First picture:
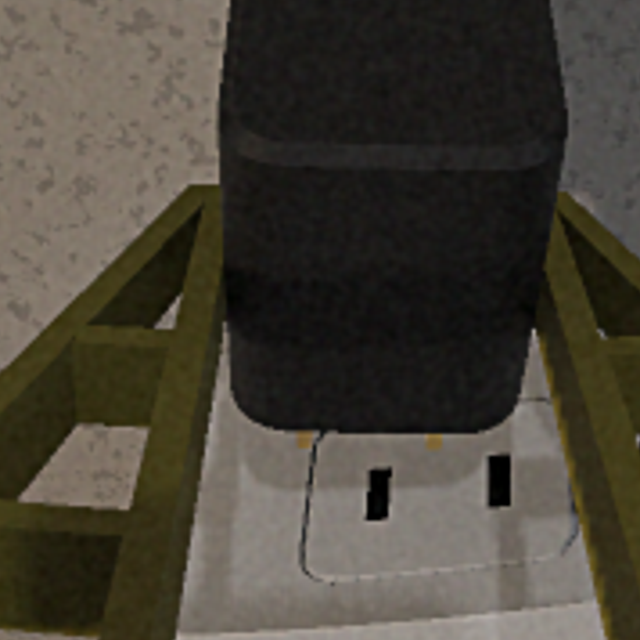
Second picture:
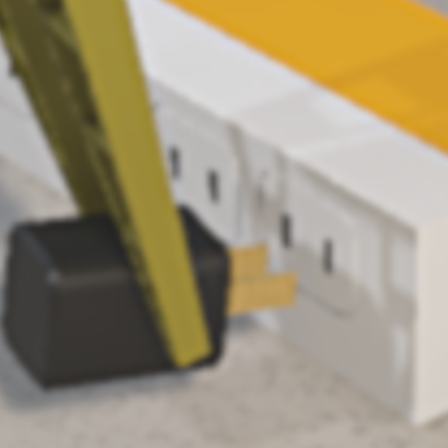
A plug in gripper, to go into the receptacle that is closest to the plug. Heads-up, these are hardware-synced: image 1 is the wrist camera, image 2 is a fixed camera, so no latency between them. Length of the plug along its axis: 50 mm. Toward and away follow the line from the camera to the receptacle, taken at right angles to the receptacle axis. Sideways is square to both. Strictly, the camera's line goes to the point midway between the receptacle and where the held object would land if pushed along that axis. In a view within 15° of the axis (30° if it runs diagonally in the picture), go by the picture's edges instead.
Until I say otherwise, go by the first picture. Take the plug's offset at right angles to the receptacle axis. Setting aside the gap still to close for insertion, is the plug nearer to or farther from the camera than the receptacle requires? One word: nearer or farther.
farther

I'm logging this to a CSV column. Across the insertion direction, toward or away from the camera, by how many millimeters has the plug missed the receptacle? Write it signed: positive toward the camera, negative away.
-2

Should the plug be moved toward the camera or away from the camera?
toward the camera

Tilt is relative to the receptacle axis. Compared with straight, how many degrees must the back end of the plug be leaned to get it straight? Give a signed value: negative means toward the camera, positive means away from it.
+11.4°

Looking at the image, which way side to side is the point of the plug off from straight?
Left

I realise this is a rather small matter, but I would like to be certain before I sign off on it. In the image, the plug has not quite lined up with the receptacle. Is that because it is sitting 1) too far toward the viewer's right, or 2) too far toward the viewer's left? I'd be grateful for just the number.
2

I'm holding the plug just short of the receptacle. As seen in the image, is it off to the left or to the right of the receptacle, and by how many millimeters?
To the left, 5 mm

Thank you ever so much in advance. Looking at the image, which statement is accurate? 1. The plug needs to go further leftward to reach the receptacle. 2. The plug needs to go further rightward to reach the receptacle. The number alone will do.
2
